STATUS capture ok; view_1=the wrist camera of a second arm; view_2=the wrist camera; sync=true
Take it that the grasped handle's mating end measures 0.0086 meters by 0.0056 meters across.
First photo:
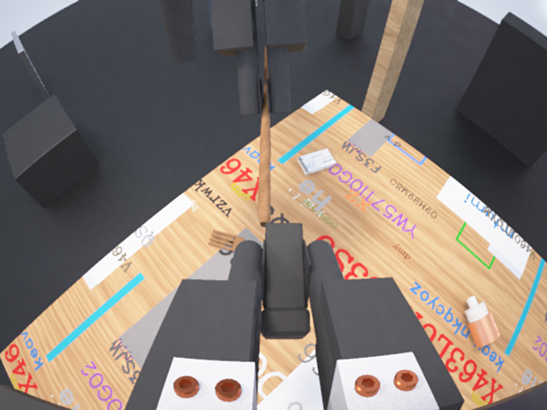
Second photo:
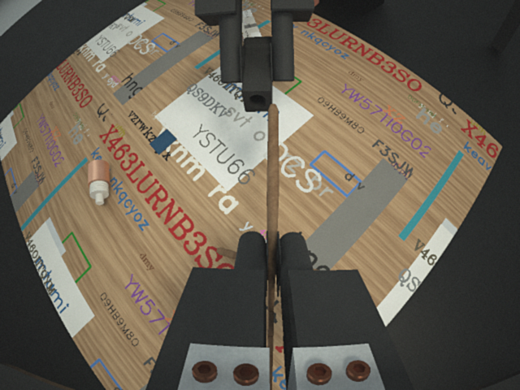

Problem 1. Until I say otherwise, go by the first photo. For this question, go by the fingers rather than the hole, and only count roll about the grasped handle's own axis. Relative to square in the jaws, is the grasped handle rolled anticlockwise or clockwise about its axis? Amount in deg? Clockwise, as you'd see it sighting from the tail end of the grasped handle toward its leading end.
0 deg
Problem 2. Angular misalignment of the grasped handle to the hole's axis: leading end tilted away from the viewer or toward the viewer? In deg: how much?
2 deg toward
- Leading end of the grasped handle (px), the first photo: (264, 224)
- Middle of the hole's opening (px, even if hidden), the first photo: (283, 231)
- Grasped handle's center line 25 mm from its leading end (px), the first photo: (264, 180)
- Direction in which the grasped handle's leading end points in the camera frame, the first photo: [0.00, 0.85, -0.52]
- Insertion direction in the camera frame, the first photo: [0.00, 0.87, -0.49]
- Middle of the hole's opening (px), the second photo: (257, 101)
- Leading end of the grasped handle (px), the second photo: (273, 106)
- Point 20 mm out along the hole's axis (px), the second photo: (256, 131)
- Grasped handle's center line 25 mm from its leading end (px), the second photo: (273, 146)
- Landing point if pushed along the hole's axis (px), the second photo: (273, 101)
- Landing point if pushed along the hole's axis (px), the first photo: (263, 231)
